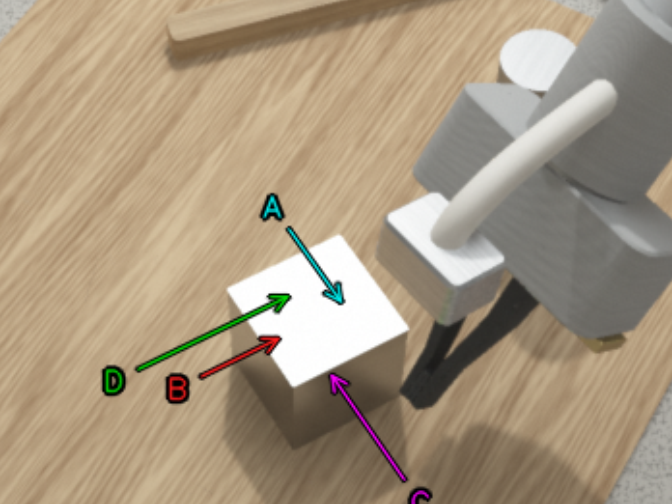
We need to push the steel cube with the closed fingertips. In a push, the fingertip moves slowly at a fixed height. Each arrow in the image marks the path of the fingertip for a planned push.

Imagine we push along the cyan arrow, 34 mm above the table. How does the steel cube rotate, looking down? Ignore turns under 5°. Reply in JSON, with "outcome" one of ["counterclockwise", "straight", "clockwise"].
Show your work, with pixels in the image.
The push goes from (288, 229) to (340, 301).
In the image, it goes mostly down.
The center of mass is at (316, 343).
The push's line passes right of the center of mass.
Pushing down, right of the center of mass, turns it clockwise.
Answer: {"outcome": "clockwise"}
